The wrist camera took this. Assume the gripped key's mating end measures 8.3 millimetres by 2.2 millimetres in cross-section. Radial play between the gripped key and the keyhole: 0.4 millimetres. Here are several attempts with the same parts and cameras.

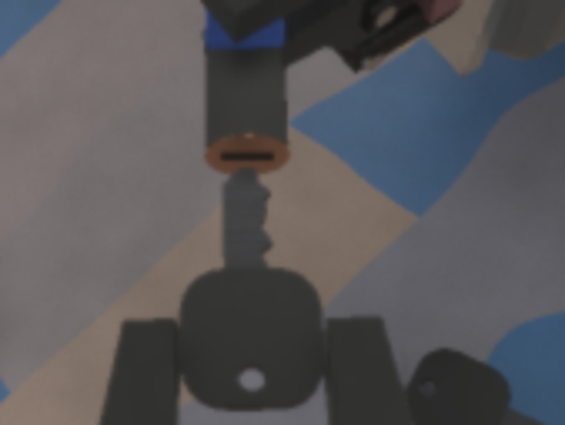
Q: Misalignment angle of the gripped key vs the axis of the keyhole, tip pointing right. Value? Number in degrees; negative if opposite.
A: 0

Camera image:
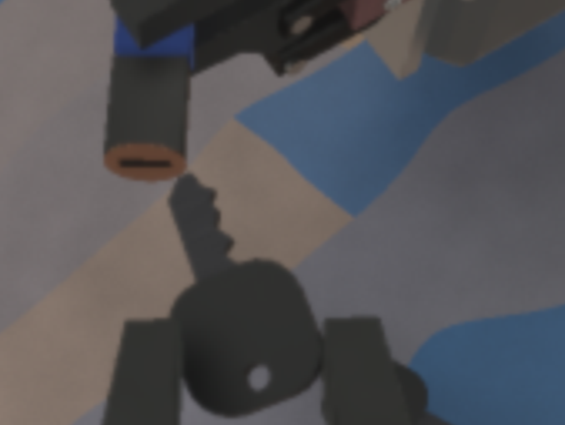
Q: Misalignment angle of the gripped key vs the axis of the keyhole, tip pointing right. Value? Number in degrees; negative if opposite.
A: -21

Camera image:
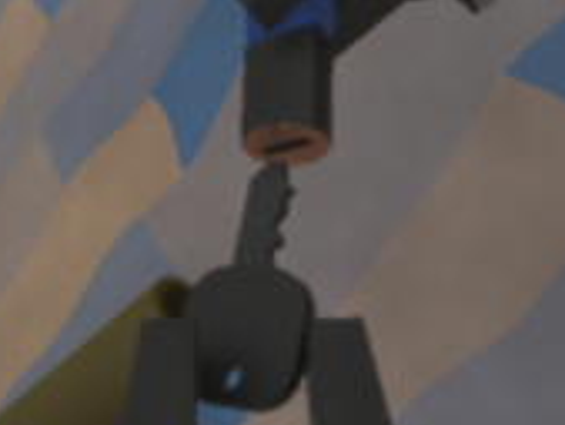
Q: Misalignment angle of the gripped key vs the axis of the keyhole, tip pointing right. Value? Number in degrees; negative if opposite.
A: 10

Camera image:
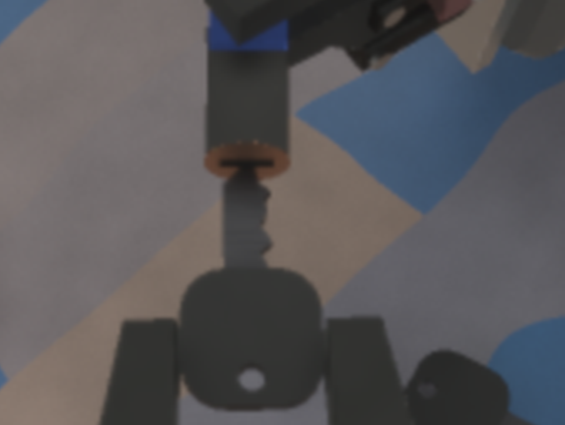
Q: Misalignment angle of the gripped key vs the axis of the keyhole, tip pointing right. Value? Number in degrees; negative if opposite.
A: -2

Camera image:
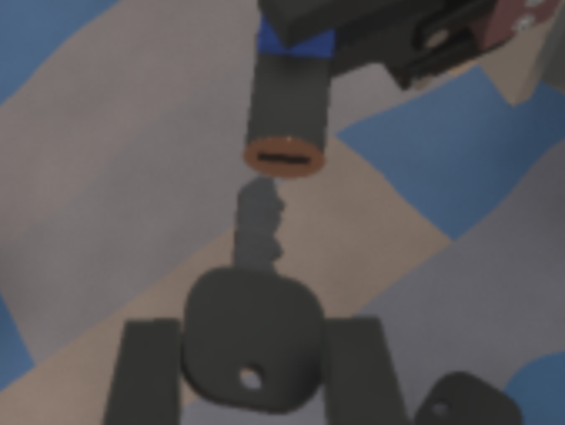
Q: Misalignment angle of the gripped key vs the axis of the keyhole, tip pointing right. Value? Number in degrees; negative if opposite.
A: -2

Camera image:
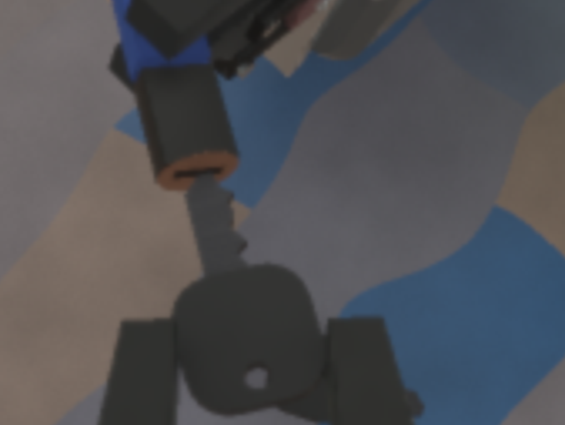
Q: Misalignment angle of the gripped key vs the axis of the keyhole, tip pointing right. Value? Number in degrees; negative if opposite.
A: 0

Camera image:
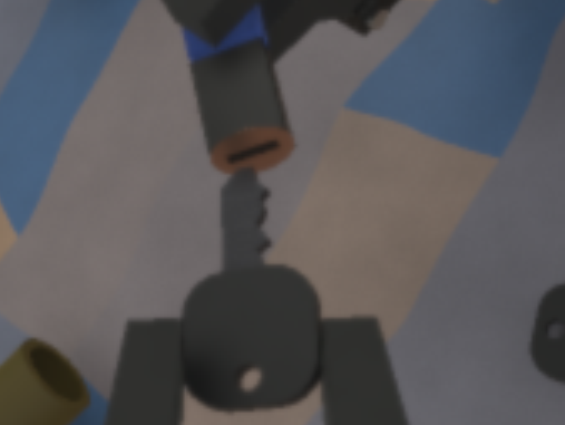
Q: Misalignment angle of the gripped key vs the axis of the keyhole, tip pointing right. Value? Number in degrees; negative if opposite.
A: 11

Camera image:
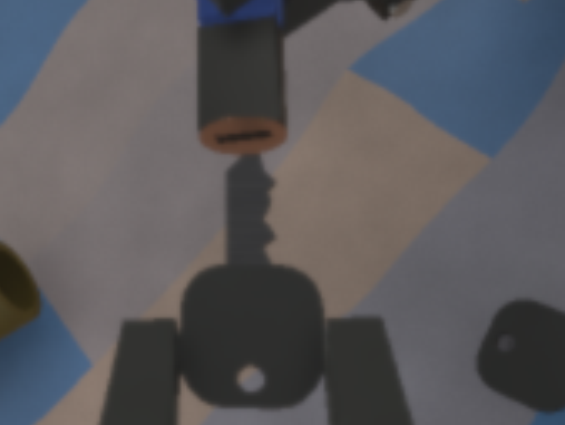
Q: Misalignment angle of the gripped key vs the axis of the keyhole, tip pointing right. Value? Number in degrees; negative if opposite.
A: 2
